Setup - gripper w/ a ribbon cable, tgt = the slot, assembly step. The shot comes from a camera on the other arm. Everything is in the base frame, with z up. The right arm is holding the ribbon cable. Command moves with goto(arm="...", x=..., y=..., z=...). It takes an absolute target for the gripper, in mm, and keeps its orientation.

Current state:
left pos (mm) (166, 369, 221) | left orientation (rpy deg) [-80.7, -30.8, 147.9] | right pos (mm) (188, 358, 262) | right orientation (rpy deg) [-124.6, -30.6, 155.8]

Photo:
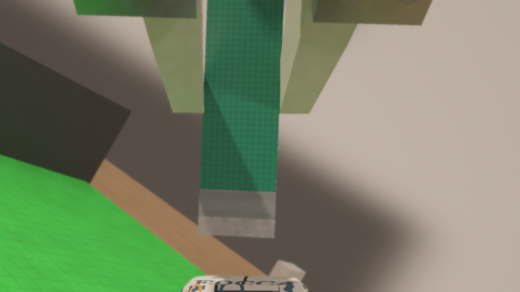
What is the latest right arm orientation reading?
[-124.6, -30.6, 155.8]
